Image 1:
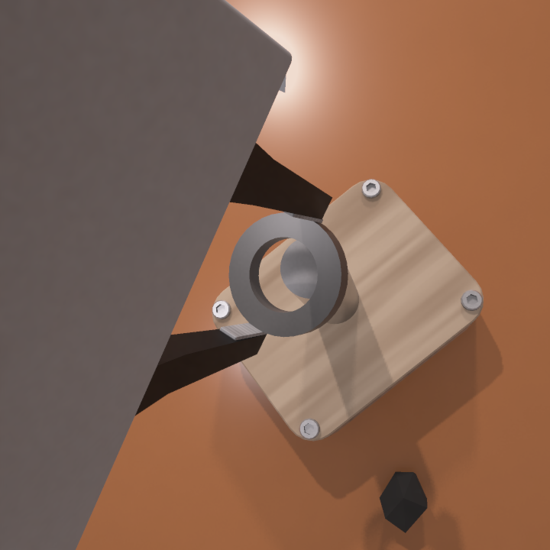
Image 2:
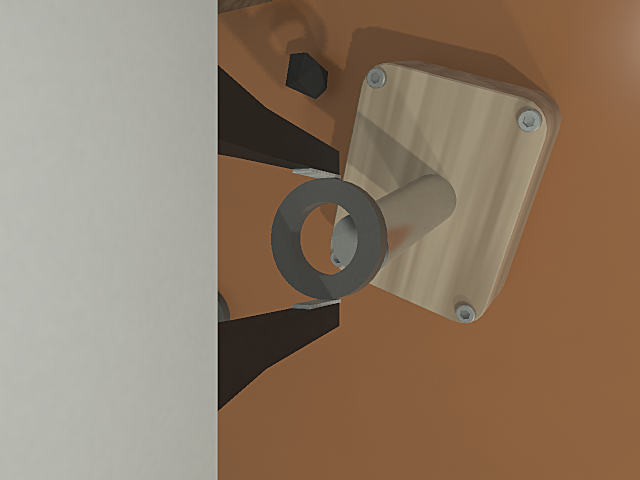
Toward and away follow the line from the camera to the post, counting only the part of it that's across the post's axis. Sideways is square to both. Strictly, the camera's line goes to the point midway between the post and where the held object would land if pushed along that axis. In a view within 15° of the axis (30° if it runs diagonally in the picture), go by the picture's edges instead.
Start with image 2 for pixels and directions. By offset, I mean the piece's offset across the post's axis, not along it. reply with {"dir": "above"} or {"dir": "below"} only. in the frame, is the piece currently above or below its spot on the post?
{"dir": "above"}
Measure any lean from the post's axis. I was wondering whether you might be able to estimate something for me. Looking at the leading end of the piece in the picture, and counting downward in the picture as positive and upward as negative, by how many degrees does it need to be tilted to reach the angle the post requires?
-12°
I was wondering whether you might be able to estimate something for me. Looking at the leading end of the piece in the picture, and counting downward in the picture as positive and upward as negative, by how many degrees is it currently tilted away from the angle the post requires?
+12°
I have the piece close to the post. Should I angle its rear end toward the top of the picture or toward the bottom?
Bottom
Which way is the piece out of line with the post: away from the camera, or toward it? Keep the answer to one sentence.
It is out of line toward the camera.
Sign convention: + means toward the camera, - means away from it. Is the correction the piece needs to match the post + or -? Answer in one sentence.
The correction is -.
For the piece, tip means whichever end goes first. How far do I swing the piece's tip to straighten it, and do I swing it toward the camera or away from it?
14°, toward the camera
